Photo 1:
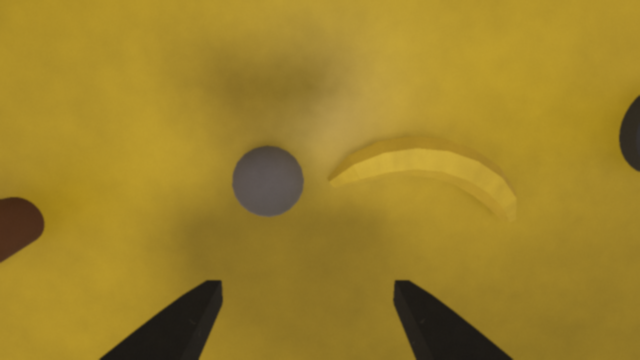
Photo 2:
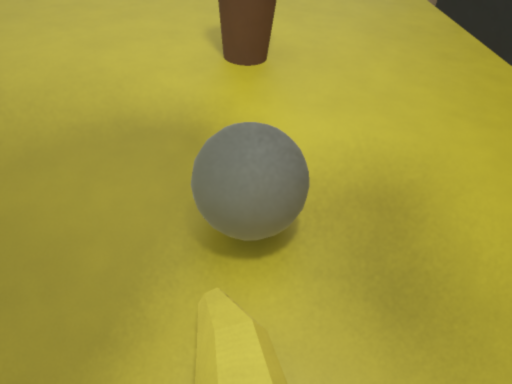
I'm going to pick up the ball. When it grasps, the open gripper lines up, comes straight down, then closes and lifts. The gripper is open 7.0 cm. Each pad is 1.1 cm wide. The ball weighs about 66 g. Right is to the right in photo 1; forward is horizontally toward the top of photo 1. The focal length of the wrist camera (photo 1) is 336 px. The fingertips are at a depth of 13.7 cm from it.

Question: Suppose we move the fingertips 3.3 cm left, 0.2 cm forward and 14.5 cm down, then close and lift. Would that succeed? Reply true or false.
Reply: true

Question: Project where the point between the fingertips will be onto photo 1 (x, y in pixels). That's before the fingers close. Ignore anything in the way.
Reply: [270, 192]

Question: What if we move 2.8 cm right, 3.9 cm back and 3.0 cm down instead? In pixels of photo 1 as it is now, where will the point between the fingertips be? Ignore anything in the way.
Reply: [364, 325]

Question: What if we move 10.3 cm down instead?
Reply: [309, 211]

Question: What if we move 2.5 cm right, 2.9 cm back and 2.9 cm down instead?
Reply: [357, 310]
